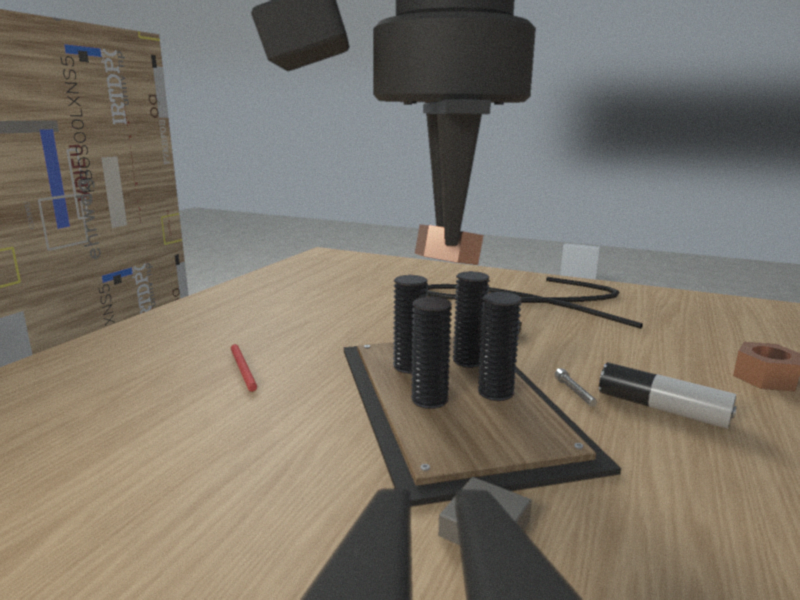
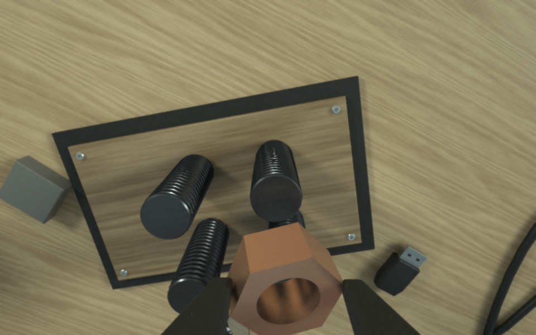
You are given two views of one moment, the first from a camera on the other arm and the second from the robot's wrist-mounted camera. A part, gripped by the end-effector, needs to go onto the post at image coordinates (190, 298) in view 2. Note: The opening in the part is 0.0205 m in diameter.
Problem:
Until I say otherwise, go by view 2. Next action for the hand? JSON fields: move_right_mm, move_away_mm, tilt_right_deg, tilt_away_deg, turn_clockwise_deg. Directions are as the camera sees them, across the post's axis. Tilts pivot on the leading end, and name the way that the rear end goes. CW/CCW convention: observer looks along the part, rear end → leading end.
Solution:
{"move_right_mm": -30.4, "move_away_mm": 30.8, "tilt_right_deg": -12, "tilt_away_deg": -8, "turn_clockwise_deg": 0}
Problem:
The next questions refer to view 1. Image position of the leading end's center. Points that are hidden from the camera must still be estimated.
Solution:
(445, 259)
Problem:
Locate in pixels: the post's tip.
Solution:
(502, 297)
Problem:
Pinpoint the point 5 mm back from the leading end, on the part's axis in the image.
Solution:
(447, 250)
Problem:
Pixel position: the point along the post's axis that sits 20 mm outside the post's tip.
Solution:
(505, 259)
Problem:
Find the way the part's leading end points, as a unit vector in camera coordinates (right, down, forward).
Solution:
[-0.17, 0.98, 0.12]
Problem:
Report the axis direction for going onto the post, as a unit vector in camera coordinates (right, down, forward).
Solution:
[-0.01, 0.95, 0.31]
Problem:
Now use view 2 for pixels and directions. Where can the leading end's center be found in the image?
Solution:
(278, 262)
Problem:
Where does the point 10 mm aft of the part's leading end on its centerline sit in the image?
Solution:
(284, 284)
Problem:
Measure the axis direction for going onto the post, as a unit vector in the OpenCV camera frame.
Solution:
[0.01, -0.31, 0.95]
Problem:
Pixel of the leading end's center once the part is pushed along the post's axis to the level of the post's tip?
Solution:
(277, 246)
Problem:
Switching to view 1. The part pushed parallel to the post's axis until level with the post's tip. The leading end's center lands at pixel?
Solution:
(445, 278)
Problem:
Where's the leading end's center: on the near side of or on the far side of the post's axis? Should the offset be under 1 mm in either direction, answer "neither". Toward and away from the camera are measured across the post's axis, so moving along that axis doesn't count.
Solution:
far side
